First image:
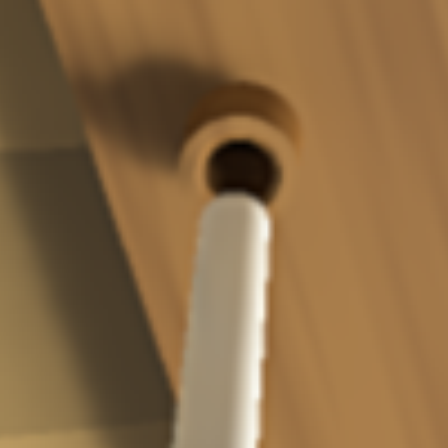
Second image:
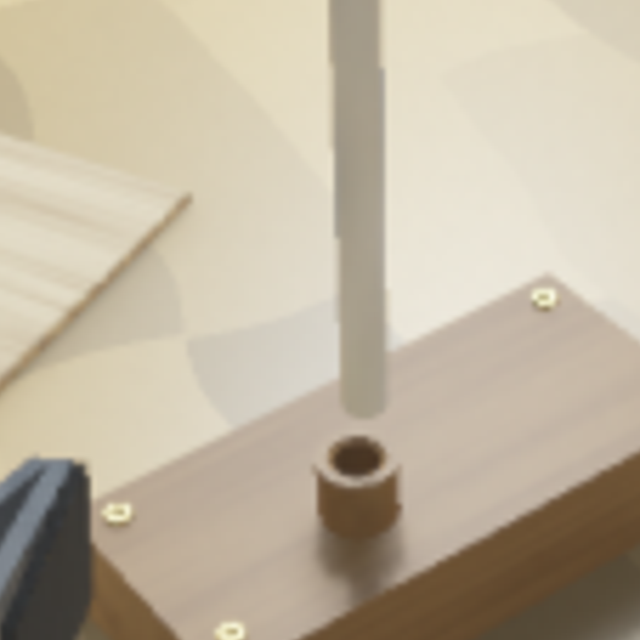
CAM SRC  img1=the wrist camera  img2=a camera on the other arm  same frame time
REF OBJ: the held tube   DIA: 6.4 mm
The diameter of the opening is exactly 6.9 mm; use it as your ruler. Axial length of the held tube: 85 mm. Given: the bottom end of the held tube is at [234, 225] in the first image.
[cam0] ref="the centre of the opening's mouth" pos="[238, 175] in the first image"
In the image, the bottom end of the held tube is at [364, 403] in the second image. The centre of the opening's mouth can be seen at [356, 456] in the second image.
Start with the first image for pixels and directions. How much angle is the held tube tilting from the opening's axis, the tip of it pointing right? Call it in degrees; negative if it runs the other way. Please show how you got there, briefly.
Tip at [234, 225]
30 mm back along its center line: [221, 367]
If it were straight, that would be at [218, 360]
The difference has a component of 3.5 px right
At about 12.1 px/mm, that's 3.5 / 12.1 = 0.3 mm
Its tail end leans asin(0.3 / 30) = 1° that way, so its tip points left
Final answer: -1
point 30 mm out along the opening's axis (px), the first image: [224, 298]
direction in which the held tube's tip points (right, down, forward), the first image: [0.12, -0.52, 0.85]
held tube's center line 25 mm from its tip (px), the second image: [361, 255]
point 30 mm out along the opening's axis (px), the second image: [348, 287]
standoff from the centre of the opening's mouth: 9.5 mm
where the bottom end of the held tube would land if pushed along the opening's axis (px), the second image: [366, 454]
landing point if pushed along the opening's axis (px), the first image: [238, 189]
